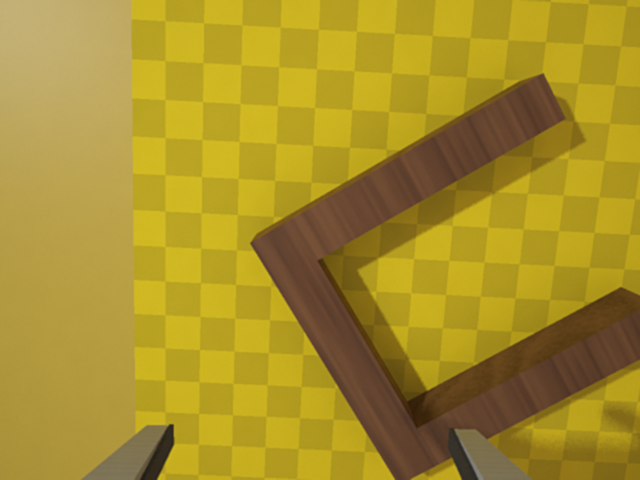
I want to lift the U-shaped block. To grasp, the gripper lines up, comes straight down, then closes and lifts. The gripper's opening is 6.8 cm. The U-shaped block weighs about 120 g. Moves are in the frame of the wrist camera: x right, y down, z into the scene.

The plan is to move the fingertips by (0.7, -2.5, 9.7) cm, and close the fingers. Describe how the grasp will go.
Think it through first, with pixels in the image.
Open fingertips: (253, 292) and (410, 295)
Their height above the table: 2.9 cm
Way in: clear.
Between the pads: nothing. They close 0.3 cm short of it.
Answer: The fingers miss it, and close on air.

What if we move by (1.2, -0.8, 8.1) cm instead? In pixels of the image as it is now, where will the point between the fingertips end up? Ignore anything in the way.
(344, 341)

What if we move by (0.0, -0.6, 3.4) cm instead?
(313, 374)
